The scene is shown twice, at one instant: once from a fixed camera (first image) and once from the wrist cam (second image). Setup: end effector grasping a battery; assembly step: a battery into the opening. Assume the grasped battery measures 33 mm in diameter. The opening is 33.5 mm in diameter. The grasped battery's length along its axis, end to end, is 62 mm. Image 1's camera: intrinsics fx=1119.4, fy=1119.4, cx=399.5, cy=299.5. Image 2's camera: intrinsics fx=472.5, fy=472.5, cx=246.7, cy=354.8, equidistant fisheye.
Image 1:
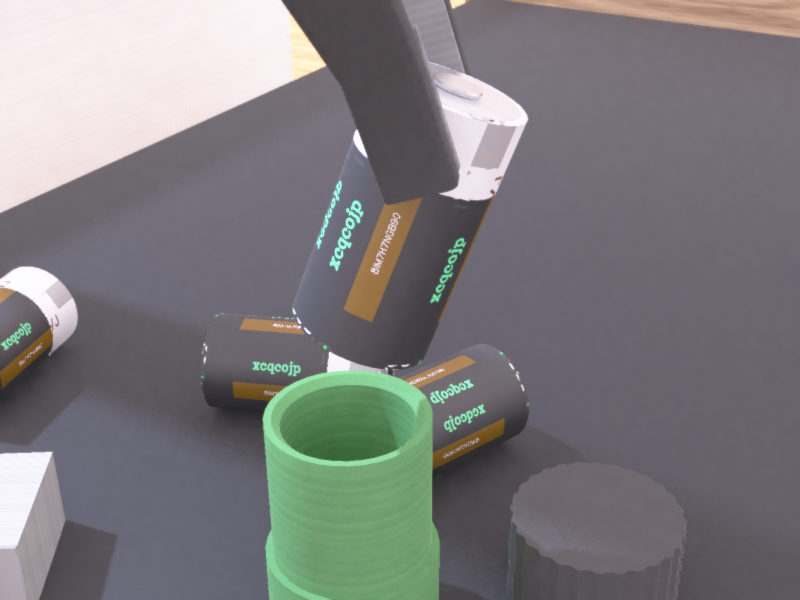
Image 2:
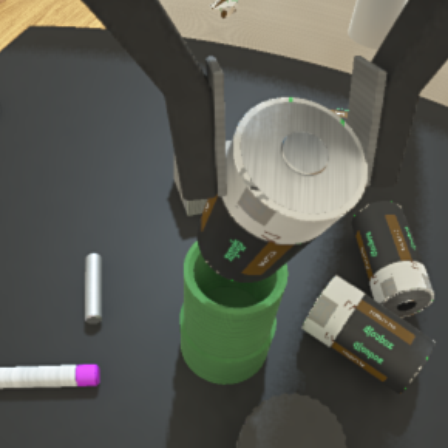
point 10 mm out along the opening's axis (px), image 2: (238, 253)
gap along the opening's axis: 24.2 mm
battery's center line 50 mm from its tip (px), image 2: (289, 174)
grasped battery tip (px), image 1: (359, 329)
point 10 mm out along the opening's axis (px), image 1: (346, 380)
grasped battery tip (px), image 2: (243, 237)
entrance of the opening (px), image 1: (348, 415)
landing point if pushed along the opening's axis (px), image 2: (237, 275)
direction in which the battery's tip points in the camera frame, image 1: [-0.35, 0.84, 0.42]

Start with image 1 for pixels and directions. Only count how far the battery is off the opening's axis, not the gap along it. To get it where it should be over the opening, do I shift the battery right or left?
left
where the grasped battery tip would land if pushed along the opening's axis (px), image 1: (361, 416)
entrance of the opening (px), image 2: (236, 268)

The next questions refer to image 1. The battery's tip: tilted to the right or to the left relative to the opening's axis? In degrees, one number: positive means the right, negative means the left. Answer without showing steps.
-21

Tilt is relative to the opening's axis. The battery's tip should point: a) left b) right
b
